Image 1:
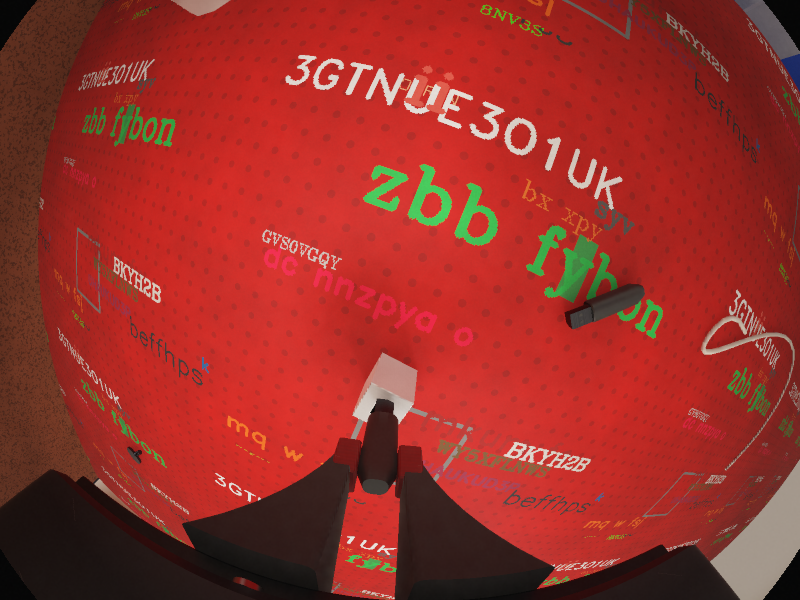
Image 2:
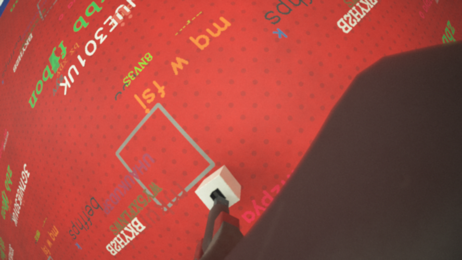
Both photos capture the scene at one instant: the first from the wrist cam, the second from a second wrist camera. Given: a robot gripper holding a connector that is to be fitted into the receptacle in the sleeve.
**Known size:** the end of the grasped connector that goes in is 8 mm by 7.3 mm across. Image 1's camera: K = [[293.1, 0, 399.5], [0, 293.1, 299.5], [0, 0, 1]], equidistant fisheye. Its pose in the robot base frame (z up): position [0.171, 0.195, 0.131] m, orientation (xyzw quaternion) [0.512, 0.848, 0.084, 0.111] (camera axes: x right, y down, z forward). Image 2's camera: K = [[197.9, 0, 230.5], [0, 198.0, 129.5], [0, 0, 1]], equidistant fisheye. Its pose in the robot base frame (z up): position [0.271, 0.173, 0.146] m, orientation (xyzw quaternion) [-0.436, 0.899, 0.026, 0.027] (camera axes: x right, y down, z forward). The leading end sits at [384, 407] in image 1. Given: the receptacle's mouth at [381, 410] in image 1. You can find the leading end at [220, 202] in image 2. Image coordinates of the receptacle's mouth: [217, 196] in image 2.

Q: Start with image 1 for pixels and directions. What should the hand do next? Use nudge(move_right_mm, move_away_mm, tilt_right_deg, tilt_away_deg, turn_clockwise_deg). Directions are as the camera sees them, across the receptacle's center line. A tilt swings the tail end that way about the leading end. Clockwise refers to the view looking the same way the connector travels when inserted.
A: nudge(-0.9, 3.7, -4, 7, 21)
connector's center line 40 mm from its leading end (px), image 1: [377, 471]
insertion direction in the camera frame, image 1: [0.10, -0.26, 0.96]
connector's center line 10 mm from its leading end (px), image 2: [219, 210]
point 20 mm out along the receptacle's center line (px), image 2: [211, 209]
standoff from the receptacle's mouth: 0.2 cm
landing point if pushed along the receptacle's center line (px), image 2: [220, 200]
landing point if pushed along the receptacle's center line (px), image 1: [385, 404]
